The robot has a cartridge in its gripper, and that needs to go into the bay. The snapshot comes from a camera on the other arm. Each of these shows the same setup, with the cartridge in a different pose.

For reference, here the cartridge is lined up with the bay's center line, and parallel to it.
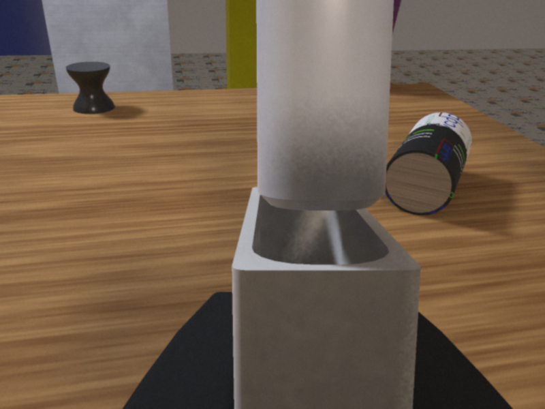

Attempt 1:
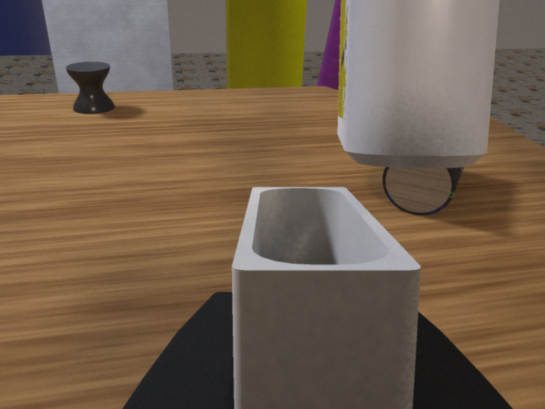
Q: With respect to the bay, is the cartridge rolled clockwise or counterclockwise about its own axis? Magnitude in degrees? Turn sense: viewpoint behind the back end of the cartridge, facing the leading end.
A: 6° clockwise
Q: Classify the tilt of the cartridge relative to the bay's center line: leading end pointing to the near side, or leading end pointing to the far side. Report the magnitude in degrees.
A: 0°
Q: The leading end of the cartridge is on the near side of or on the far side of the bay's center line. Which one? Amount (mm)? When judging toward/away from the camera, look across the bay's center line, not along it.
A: 1.7 mm to the near side
